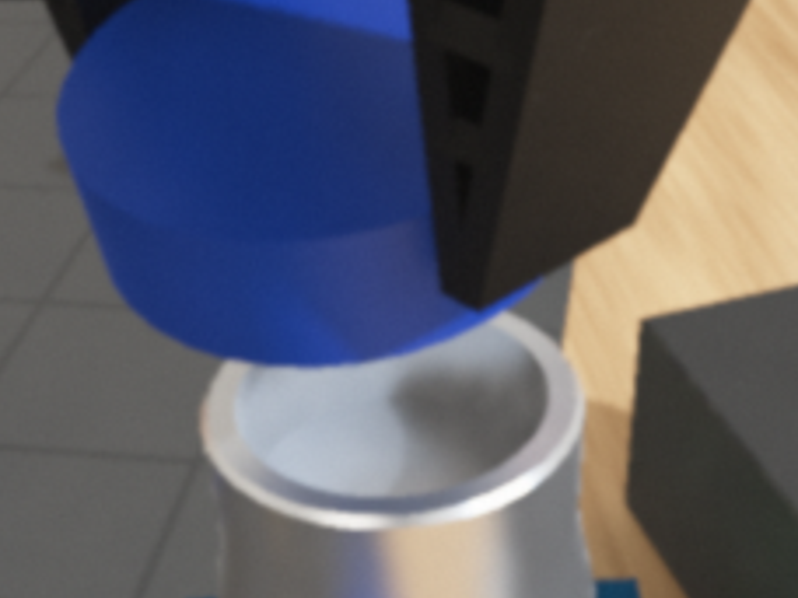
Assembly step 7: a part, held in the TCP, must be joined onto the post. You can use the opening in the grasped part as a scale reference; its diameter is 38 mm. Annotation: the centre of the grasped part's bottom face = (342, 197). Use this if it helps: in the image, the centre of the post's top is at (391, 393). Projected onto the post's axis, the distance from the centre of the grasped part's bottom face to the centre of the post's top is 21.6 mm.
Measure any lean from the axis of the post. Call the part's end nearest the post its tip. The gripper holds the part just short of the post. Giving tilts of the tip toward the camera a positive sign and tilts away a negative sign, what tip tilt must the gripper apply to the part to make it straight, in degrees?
+8.9°
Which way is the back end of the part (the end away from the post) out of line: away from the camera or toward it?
Toward it
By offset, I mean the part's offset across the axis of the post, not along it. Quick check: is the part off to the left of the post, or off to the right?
It's off to the left.
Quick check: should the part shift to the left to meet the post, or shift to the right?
It should shift to the right.
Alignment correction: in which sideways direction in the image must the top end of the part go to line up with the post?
Right
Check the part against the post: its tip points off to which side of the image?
Right
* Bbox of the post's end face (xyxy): [207, 293, 576, 516]
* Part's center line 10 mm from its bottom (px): (323, 96)
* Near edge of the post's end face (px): (402, 515)
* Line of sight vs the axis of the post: 53.3 degrees
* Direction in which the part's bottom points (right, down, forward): [0.10, 0.61, 0.78]
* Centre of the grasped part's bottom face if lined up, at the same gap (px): (378, 192)
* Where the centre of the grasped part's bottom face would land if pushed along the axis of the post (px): (359, 398)
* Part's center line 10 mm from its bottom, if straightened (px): (332, 86)
